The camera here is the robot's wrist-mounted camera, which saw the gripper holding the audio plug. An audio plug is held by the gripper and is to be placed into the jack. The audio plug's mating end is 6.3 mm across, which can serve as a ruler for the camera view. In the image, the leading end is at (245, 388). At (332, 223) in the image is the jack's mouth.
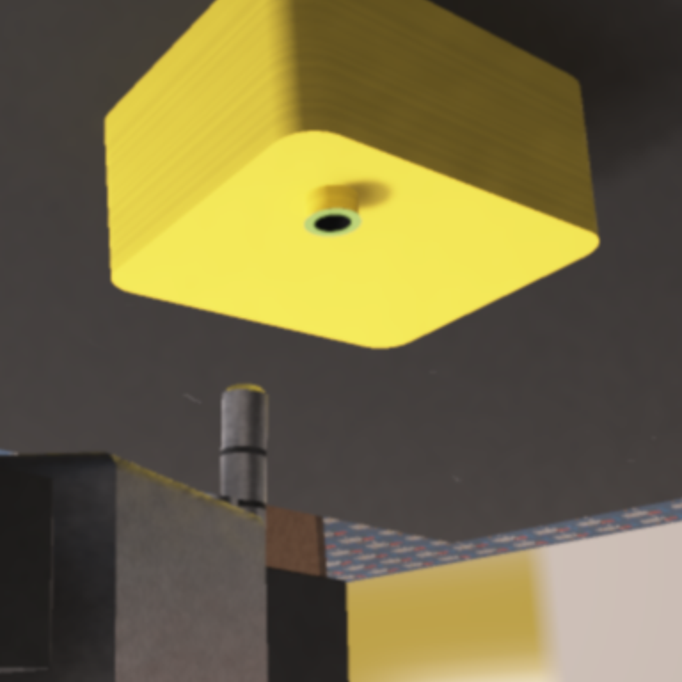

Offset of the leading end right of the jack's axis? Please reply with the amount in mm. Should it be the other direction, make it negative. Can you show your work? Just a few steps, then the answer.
Leading end at (245, 388), jack at (332, 223)
Gap along the axis ≈ 37.0 mm
Pushed straight in, it lands at (229, 149)
Its miss has a component of 96.8 px left
Scale that way ≈ 6.29 px/mm
Offset = 96.8 / 6.29 = 15.4 mm
So: -15.4
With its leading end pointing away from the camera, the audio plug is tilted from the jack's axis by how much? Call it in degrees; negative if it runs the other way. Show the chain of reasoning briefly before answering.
If it were straight, the audio plug would be seen about 71° from end-on
It's seen about 74° from end-on
Its back end leans 74 - 71 = 3° farther from the camera, so its leading end points closer to the camera
So: -3
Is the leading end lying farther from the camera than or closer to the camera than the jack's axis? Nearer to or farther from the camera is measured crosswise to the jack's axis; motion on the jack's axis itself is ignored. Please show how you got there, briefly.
Leading end at (245, 388), jack at (332, 223)
Gap along the axis ≈ 37.0 mm
Pushed straight in, it lands at (229, 149)
Its miss has a component of 79.6 px closer to the camera
Scale that way ≈ 3.2 px/mm
Offset = 79.6 / 3.2 = 24.9 mm
So: Closer
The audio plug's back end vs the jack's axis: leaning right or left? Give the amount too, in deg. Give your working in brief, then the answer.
Leading end at (245, 388)
10 mm back along its center line: (244, 457)
If it were straight, that would be at (249, 456)
The difference has a component of 5.7 px left
At about 7.13 px/mm, that's 5.7 / 7.13 = 0.8 mm
Its back end leans asin(0.8 / 10) = 5° that way, so its leading end points right
So: 5 degrees left
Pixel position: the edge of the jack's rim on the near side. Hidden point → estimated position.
(332, 213)
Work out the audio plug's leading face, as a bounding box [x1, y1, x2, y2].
[229, 384, 260, 393]
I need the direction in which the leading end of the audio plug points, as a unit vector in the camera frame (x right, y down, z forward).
[0.00, -0.99, 0.12]
